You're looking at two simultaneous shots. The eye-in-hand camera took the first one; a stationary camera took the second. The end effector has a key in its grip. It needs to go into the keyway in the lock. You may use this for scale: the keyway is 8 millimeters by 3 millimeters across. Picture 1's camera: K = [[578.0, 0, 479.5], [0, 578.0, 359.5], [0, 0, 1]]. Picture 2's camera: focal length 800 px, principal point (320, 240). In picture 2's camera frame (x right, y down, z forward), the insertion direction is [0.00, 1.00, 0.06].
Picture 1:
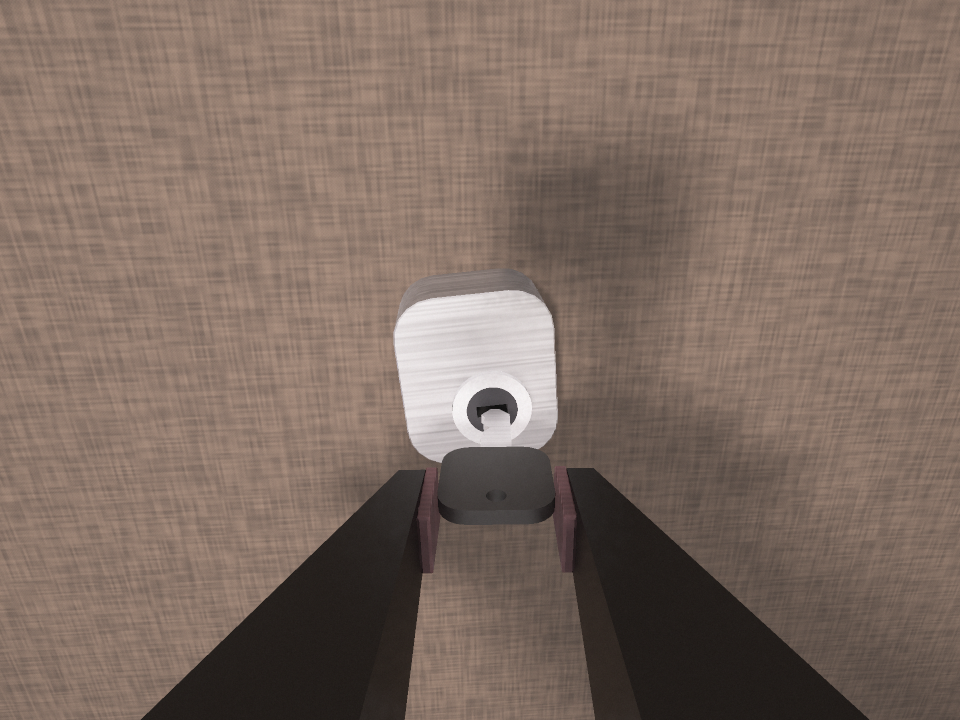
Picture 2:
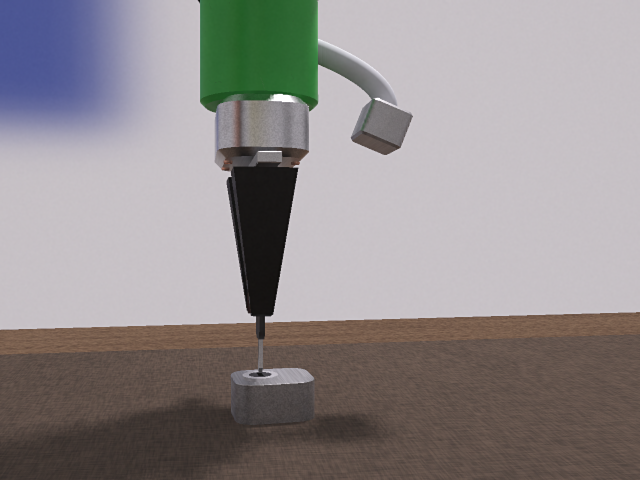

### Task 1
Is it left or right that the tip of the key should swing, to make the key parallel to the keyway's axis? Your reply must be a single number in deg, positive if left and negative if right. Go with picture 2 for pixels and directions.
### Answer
0

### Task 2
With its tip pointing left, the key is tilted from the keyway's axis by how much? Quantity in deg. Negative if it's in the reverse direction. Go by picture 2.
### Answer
0

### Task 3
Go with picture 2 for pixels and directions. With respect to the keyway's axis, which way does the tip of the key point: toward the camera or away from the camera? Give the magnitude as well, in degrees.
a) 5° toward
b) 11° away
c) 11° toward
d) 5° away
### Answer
a

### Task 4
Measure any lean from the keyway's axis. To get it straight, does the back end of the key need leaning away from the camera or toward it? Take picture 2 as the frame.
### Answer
Toward the camera

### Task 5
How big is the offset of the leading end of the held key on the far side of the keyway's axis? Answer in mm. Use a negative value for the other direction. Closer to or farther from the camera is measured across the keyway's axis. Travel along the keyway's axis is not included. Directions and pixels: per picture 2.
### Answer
-0.6

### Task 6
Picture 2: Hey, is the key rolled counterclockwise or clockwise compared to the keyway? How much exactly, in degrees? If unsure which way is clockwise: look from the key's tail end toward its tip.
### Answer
Clockwise, 4°

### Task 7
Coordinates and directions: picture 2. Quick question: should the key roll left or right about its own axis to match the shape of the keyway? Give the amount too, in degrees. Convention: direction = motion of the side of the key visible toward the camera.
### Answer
Right, 4°
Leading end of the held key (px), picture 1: (495, 413)
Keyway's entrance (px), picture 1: (492, 410)
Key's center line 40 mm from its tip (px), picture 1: (496, 508)
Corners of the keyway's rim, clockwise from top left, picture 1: (476, 407), (507, 403), (508, 413), (477, 417)
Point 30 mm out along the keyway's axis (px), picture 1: (503, 476)
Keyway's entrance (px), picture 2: (260, 374)
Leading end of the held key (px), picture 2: (260, 372)
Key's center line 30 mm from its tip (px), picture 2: (260, 321)
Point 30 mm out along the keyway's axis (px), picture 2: (259, 323)
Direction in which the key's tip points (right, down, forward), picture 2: [0.00, 1.00, -0.02]
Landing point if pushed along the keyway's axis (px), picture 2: (260, 374)
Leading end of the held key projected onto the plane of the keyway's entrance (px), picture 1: (494, 410)
